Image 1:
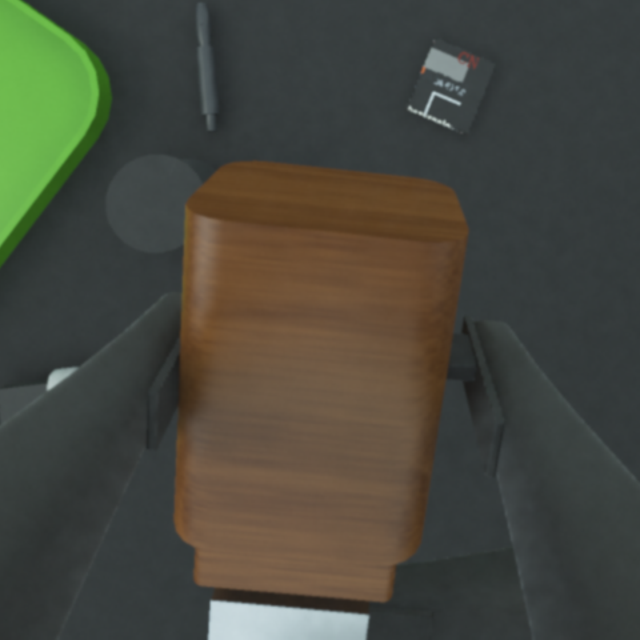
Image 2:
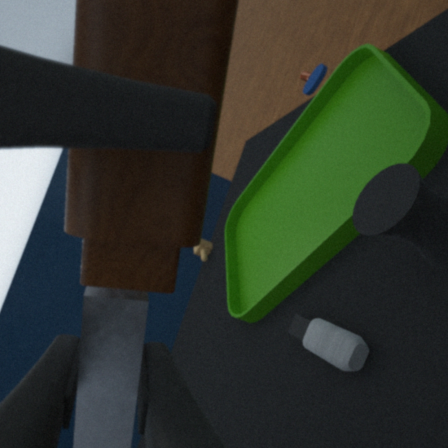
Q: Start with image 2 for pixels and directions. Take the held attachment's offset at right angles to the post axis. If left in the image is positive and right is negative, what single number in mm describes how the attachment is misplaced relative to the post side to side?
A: -2.3 mm
